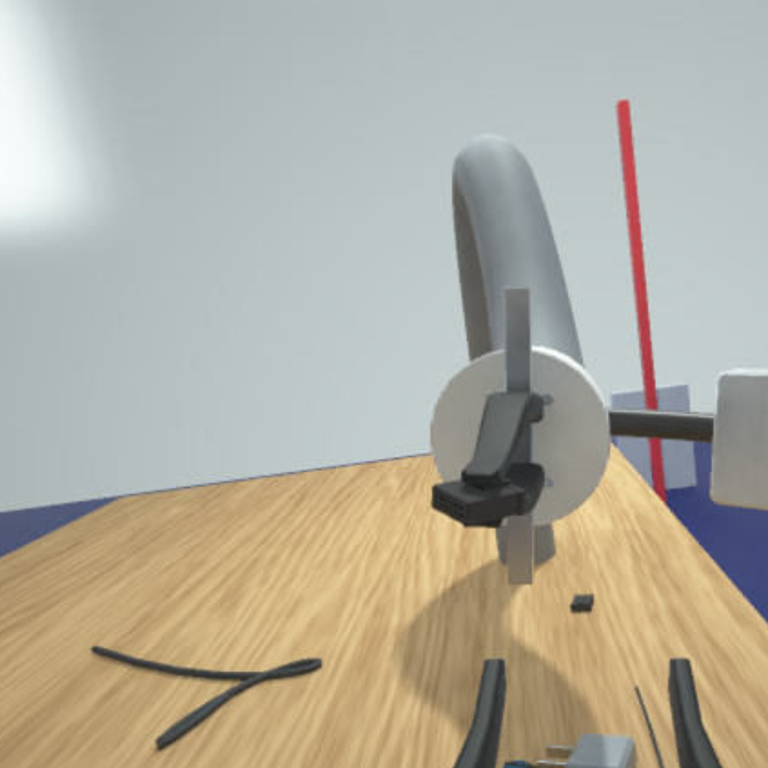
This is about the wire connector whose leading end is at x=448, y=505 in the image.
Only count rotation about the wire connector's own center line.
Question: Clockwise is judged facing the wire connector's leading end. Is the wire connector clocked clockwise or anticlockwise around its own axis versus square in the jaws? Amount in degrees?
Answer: 9.2° clockwise
